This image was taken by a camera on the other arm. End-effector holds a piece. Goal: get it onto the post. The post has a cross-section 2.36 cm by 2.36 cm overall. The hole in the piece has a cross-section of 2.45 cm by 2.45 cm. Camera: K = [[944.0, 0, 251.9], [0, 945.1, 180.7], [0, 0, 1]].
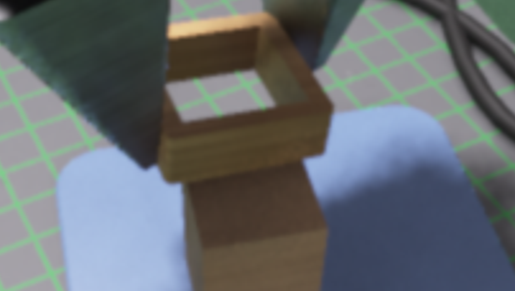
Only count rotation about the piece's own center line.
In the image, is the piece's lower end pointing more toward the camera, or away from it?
Away

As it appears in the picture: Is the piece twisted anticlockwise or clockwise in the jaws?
Clockwise

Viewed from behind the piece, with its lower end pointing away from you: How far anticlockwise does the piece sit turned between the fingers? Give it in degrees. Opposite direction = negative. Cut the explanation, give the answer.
-21
